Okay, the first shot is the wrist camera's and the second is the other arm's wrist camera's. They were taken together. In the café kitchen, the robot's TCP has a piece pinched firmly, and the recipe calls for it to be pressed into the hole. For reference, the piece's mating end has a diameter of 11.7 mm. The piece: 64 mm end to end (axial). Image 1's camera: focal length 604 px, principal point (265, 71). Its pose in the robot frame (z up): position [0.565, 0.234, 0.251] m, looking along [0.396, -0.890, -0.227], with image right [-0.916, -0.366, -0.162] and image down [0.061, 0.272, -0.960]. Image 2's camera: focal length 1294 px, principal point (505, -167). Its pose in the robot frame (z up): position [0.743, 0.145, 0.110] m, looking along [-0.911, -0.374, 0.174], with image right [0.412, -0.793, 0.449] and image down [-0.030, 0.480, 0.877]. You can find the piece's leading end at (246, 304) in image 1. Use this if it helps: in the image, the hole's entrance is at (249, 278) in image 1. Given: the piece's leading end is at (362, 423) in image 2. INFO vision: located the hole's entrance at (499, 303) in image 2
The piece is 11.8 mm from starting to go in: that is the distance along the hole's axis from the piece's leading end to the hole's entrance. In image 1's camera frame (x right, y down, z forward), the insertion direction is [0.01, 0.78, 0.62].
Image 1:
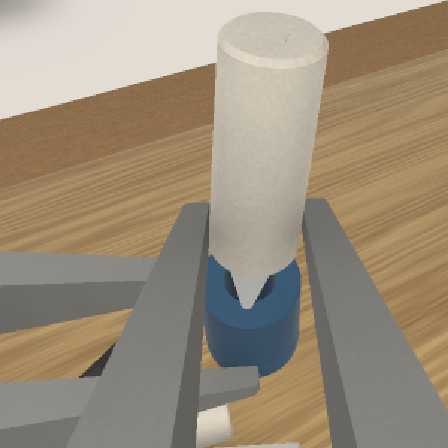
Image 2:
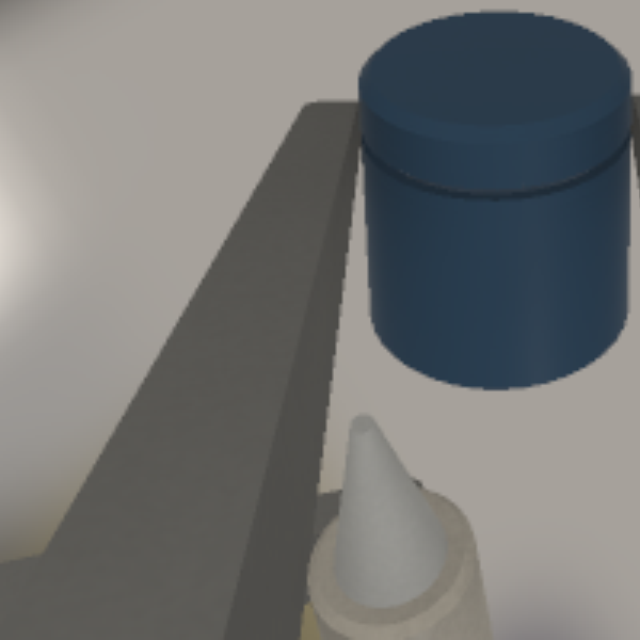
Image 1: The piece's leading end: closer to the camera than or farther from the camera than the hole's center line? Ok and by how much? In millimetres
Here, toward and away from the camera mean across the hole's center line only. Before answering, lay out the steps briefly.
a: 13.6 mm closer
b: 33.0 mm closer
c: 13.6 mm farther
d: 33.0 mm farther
Image 1: tip at (246, 304), hole at (249, 278)
Image 2: tip at (362, 423), hole at (499, 303)
Let g be the gap along the axis, d the offset away from image 1's camera, and s the offset to the right in image 1
s ≈ -0.9 mm
In image 1 it looks -5.0 mm out along the axis: 0.54 g + 0.84 d = -5.0
In image 2 it looks 10.6 mm out along the axis: 0.8 g - 0.04 d - 0.59 s = 10.6
Solving: g = 11.9 mm, d = -13.6 mm
=> a
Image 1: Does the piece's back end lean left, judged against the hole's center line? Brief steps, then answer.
Tip at (246, 304)
50 mm back along its center line: (266, 109)
If it were straight, that would be at (237, 132)
The difference has a component of 30.8 px right
At about 6.15 px/mm, that's 30.8 / 6.15 = 5.0 mm
Its back end leans asin(5.0 / 50) = 6° that way, so its tip points left
=> No
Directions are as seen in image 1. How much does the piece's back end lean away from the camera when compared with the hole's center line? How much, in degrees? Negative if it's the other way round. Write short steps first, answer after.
If it were straight, the piece would be seen about 31° from end-on
It's seen about 38° from end-on
Its back end leans 38 - 31 = 7° farther from the camera, so its tip points closer to the camera
=> 7
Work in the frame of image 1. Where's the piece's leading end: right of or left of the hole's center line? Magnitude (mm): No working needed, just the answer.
Left, 0.9 mm
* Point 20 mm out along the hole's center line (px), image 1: (247, 226)
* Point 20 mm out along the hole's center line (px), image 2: (502, 474)
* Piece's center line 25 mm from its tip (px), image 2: (401, 600)
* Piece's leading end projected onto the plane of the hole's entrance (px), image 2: (356, 319)
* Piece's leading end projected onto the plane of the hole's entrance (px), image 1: (248, 333)
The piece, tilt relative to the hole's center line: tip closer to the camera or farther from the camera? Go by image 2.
Closer
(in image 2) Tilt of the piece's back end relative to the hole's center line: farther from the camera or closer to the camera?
Farther
